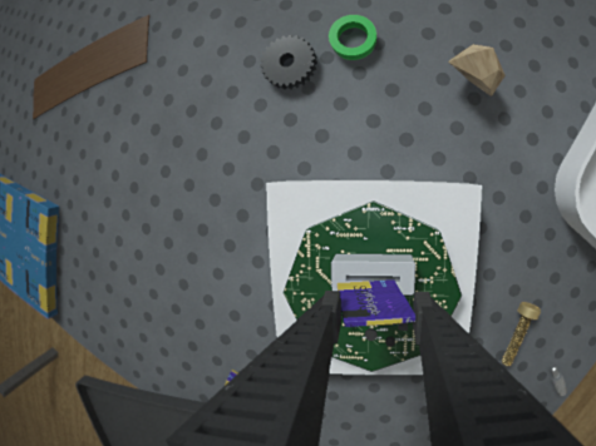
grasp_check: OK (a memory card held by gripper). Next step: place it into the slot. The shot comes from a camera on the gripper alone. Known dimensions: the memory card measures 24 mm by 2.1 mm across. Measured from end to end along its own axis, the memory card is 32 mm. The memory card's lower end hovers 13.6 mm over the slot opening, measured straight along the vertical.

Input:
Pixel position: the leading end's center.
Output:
(365, 283)
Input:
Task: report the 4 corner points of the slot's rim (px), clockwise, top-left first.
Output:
(345, 275), (400, 276), (400, 281), (345, 281)
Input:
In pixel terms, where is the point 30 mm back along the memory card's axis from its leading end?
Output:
(379, 319)
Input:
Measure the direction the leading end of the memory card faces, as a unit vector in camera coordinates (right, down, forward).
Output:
[-0.18, -0.35, 0.92]
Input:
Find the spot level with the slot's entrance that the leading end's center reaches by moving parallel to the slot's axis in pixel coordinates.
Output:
(367, 273)
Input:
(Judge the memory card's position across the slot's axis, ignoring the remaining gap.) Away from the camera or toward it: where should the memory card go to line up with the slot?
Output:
Away from it
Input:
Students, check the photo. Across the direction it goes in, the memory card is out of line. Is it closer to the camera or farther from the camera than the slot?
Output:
Closer
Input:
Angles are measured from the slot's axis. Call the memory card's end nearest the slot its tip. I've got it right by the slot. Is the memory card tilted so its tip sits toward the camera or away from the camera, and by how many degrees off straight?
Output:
Tip toward the camera, 4°
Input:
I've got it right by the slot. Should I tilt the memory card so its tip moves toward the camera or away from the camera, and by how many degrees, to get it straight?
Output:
Tip away from the camera, 4°
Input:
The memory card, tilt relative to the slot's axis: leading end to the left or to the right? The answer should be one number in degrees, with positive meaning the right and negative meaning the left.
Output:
-11
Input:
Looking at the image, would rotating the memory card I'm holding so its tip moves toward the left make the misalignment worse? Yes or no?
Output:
Yes
